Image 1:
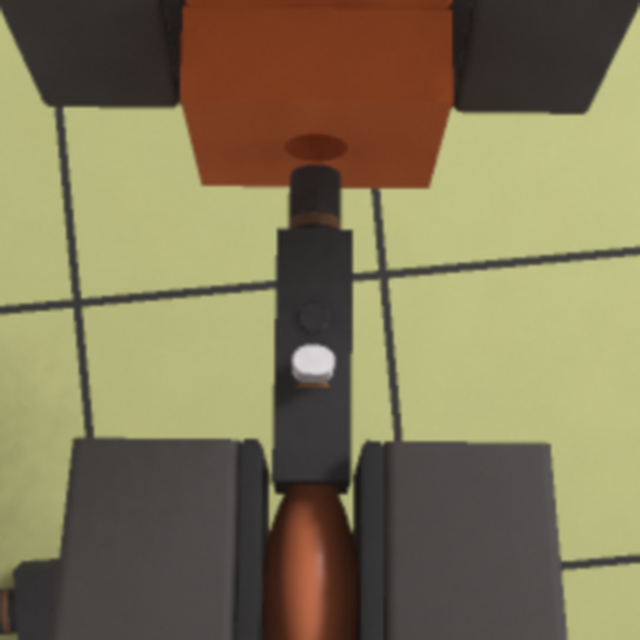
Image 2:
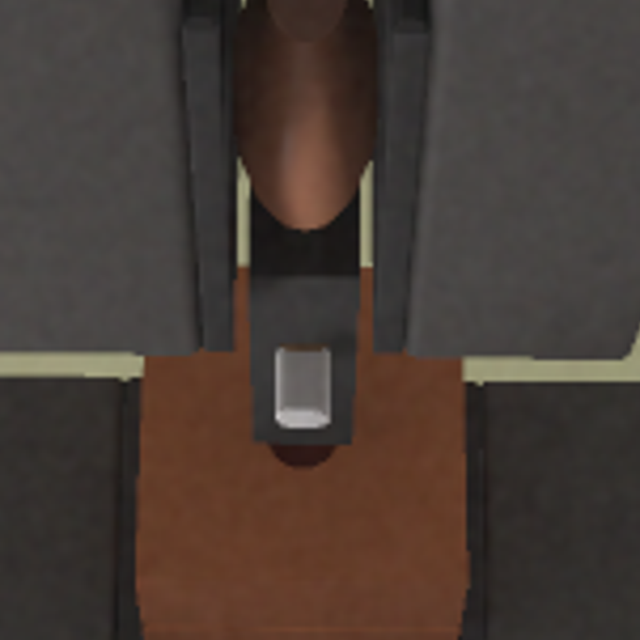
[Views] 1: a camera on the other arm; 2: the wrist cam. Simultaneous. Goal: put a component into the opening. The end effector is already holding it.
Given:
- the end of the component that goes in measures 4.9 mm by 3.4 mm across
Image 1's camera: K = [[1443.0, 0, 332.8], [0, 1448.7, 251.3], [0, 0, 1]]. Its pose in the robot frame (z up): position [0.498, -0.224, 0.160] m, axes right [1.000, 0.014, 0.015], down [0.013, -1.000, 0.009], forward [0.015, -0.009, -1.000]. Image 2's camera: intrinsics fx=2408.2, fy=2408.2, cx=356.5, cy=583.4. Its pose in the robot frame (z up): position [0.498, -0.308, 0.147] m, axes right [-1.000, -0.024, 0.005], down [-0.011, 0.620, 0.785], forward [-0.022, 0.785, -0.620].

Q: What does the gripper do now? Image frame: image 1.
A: It's lined up and straight, so push it straight in.

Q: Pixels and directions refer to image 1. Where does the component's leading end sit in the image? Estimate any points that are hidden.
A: (315, 175)

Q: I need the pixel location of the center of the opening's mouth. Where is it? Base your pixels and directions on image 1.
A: (315, 148)

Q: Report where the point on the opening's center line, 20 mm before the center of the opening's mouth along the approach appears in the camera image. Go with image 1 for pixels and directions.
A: (312, 456)

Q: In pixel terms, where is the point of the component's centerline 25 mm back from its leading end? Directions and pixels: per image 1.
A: (310, 570)

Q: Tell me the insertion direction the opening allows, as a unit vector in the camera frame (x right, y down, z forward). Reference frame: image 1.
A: [0.01, -0.97, 0.25]

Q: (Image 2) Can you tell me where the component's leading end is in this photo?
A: (303, 401)

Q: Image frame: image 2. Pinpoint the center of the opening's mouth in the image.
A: (303, 418)

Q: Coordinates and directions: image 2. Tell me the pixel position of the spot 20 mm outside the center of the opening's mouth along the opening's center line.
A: (304, 202)

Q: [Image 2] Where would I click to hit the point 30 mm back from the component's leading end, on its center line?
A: (306, 33)

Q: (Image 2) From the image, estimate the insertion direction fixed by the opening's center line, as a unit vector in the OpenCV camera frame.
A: [-0.02, 0.40, 0.92]

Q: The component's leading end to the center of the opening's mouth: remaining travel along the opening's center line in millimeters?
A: 2 mm

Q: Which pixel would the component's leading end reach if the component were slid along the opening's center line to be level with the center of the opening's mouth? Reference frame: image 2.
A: (303, 418)

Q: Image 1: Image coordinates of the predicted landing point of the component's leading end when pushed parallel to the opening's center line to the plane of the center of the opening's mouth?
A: (315, 148)
